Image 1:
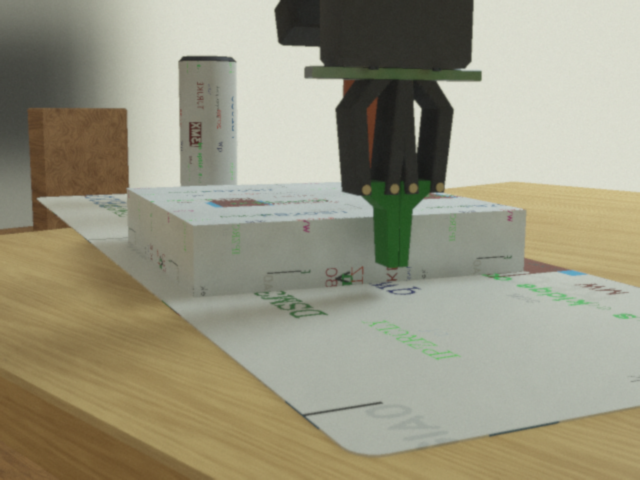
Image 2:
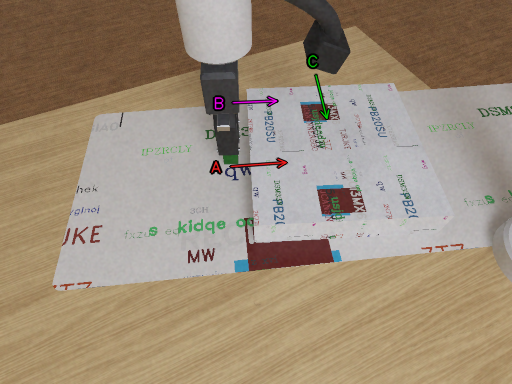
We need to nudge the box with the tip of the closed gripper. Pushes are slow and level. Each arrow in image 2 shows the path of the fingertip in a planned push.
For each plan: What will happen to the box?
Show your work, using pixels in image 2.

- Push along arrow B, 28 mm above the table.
Center of mass: (332, 153)
Path: (232, 102) to (276, 101)
Looking along the push, its line passes 80 mm left of the center of mass.
Pushing on the left turns it clockwise.
Answer: It slides, and turns clockwise by about 10° (seen from above).
